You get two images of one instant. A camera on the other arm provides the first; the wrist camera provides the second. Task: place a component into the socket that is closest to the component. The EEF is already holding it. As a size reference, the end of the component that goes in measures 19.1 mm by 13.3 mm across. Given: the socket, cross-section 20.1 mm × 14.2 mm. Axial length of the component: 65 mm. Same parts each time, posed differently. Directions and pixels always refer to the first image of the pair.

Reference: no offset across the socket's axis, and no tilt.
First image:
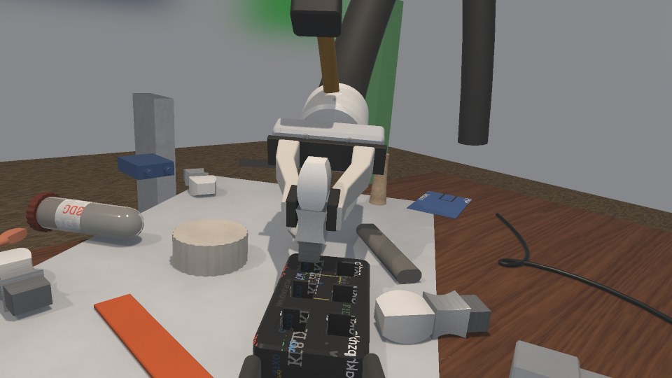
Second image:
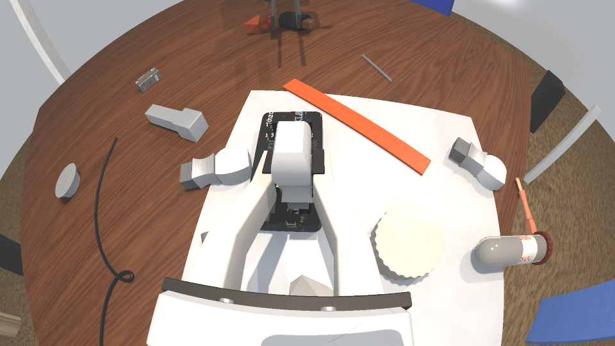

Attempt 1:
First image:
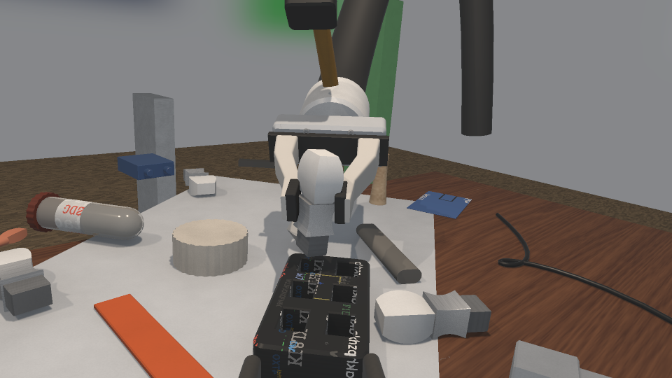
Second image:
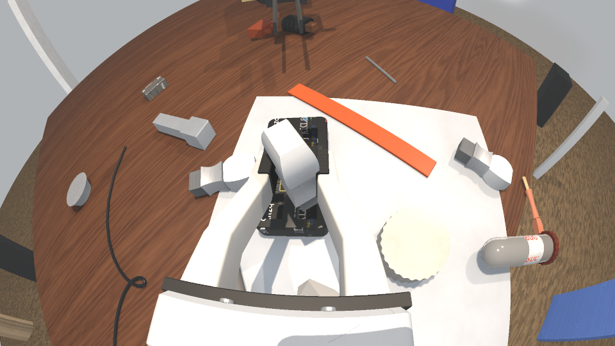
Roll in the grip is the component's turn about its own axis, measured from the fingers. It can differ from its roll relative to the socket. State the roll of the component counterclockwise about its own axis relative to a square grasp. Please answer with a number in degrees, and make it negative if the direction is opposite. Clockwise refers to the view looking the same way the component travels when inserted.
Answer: 31.5

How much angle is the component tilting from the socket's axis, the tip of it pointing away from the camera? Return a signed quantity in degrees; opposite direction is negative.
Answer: 0.3

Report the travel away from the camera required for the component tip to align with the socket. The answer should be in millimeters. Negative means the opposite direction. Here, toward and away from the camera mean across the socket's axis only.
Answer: 2

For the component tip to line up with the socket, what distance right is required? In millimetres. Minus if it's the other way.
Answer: 0

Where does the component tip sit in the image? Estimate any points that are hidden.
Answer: (310, 250)

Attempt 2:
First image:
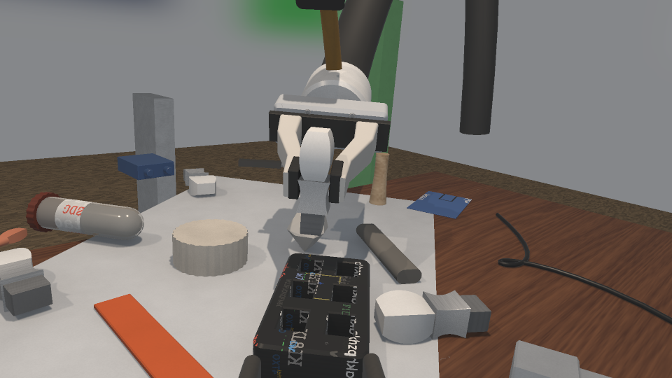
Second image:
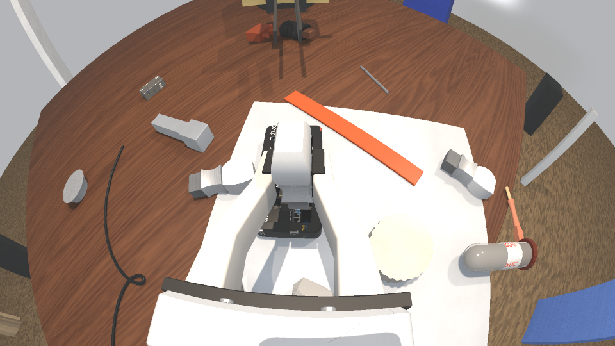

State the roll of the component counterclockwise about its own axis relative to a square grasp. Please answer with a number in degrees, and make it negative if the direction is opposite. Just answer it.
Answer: 0.0

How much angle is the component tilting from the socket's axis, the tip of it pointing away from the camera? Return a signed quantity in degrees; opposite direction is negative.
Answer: 0.0

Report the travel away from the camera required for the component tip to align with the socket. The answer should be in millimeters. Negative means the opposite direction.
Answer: 0

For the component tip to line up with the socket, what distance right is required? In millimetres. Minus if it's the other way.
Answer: 0

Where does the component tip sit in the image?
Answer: (312, 229)

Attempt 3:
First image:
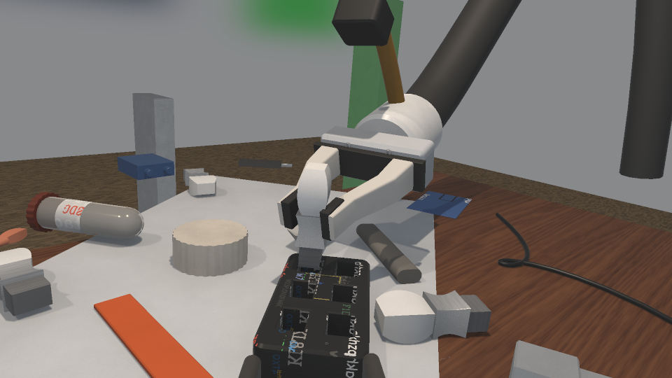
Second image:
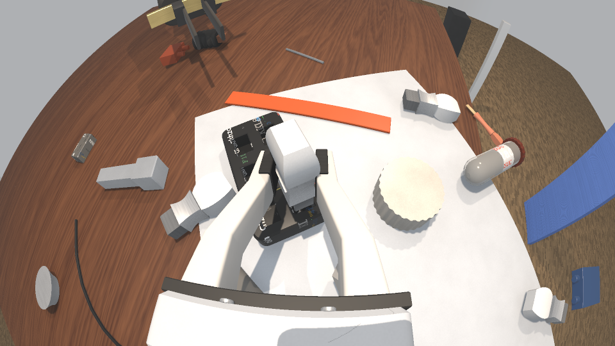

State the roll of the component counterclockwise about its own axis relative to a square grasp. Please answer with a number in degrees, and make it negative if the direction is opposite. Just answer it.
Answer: 26.3

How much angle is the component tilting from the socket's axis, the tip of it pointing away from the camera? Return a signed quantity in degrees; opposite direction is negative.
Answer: 0.0

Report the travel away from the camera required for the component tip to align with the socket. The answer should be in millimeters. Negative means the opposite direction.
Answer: 0

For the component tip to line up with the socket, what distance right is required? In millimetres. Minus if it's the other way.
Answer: 0

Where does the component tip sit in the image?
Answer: (310, 261)

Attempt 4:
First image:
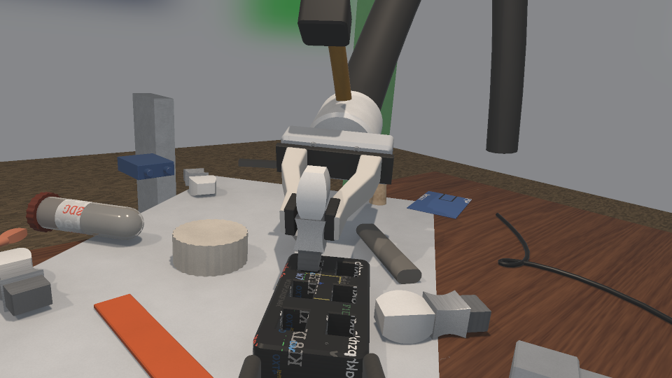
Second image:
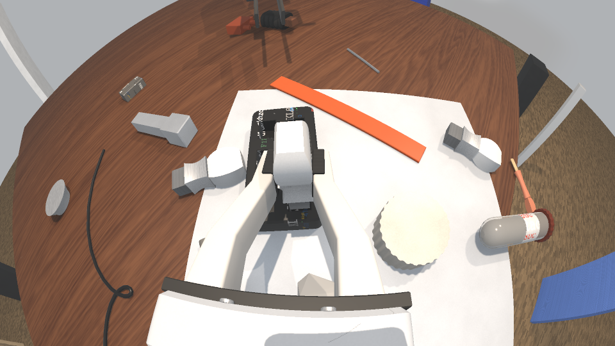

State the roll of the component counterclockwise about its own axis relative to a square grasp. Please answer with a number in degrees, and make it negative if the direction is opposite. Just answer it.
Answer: 5.2

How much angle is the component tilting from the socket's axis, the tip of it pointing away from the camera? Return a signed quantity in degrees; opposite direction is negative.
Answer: 0.0

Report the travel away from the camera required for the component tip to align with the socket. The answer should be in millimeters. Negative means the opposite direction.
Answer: 0

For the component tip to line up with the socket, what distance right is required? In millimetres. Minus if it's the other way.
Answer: 0

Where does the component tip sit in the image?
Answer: (309, 264)

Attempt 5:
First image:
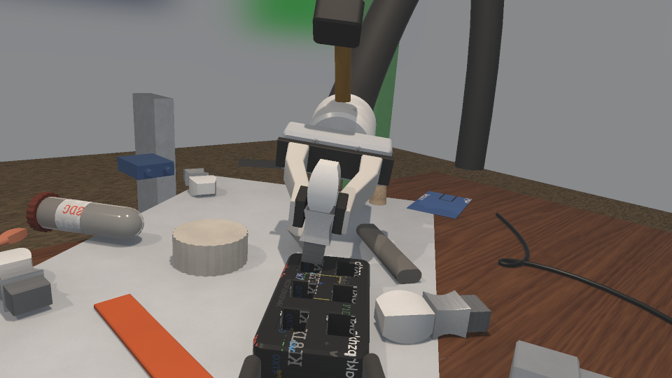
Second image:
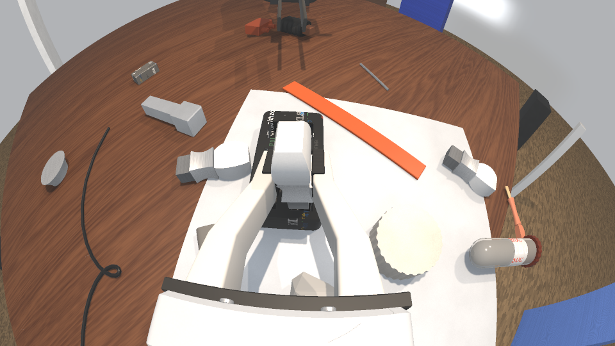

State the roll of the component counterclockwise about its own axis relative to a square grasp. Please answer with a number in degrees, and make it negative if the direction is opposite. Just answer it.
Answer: 0.0

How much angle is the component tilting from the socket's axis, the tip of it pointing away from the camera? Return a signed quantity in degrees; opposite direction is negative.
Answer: -2.2

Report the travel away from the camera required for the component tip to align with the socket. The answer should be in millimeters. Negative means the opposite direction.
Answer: -2

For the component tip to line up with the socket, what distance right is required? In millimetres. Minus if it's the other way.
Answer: -2

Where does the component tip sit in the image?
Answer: (312, 258)
